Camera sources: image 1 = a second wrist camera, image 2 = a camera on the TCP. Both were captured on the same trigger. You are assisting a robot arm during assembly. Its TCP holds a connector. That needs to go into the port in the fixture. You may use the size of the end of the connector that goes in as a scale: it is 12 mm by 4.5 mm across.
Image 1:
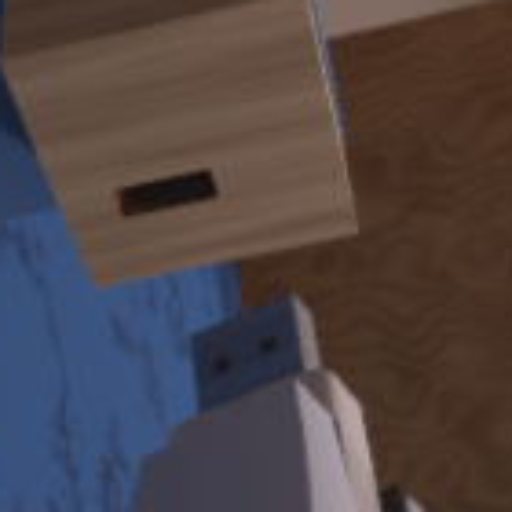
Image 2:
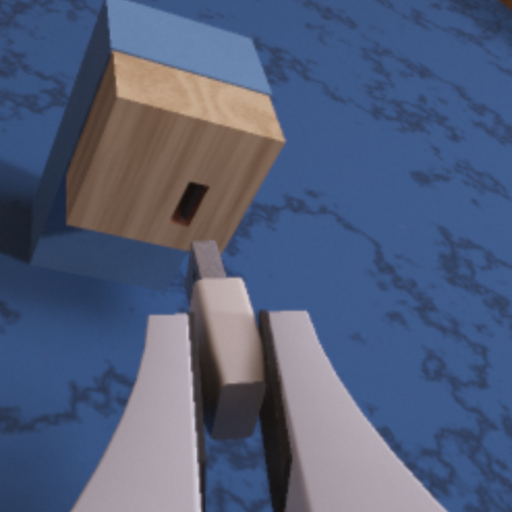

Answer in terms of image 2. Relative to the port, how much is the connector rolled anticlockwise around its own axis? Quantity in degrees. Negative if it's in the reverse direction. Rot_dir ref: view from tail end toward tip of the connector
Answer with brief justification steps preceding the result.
Across its tip, its midline runs from [187, 264] to [211, 263]
Matched to the port, that would run from [188, 262] to [210, 266]
So it's rolled about 16° anticlockwise
Answer: 16
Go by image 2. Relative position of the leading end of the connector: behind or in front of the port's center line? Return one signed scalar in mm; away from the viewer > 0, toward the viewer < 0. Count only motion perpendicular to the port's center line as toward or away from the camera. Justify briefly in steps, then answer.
Image 2: tip at [199, 264], port at [188, 204]
Image 1: tip at [250, 324], port at [165, 193]
Let g be the gap along the axis, d the offset away from image 2's camera, and s the offset to the right in image 2
s ≈ -0.1 mm
In image 2 it looks 11.2 mm out along the axis: 0.65 g + 0.76 d = 11.2
In image 1 it looks 8.0 mm across the axis (right is positive): -0.74 d + 0.68 s = 8.0
Solving: g = 30.0 mm, d = -10.9 mm
Answer: -10.9
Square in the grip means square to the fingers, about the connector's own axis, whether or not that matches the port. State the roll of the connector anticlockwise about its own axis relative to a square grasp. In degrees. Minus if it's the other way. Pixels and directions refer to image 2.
-6
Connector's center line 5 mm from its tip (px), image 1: [255, 361]
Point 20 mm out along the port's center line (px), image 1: [171, 310]
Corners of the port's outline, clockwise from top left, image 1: [111, 189], [210, 168], [219, 197], [122, 218]
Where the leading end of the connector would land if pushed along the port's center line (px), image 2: [181, 166]
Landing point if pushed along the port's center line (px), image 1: [230, 142]
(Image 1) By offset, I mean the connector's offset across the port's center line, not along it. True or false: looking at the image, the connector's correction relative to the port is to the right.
False
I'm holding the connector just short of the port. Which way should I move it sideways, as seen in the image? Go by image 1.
Left.
